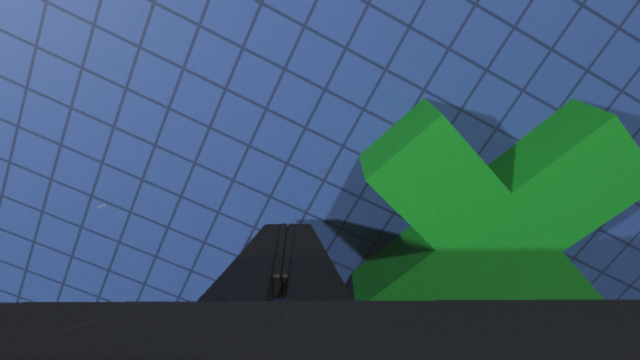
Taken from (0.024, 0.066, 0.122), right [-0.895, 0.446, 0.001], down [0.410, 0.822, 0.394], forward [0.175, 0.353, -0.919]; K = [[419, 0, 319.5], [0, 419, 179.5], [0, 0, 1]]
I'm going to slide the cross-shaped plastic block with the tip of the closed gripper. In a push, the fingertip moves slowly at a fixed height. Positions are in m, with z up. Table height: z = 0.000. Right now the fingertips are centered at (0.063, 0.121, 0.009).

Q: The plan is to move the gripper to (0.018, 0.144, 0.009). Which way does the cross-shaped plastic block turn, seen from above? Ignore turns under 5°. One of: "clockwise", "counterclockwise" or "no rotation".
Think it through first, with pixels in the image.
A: The push goes from (288, 233) to (448, 235).
In the image, it goes mostly right.
The center of mass is at (486, 233).
The push's line passes through the center of mass.
Pushing right, through the center of mass, slides it with almost no turn.
Answer: no rotation
